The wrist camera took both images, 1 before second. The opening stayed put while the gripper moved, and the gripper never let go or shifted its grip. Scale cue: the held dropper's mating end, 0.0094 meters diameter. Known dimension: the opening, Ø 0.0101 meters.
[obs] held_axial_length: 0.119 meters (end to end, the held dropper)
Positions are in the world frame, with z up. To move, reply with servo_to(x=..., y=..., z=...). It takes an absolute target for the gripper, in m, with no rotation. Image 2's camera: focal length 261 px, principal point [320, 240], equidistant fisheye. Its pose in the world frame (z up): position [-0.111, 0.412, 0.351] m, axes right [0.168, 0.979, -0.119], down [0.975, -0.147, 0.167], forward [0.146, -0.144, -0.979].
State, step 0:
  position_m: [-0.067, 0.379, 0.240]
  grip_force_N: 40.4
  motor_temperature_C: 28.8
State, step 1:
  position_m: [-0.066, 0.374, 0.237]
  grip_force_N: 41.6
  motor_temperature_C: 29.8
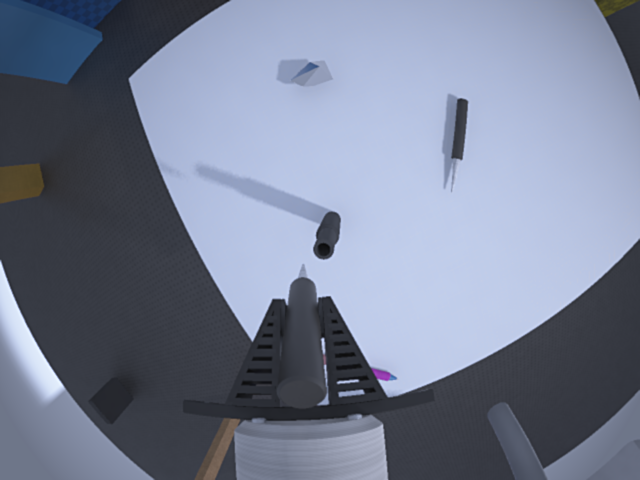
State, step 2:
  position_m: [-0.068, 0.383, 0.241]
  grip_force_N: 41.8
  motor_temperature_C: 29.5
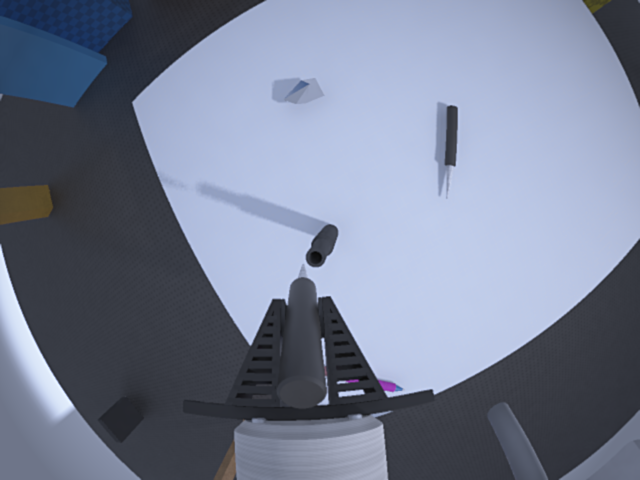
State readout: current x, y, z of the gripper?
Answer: [-0.068, 0.383, 0.241]
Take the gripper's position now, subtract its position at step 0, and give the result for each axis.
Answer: [-0.001, 0.004, 0.001]
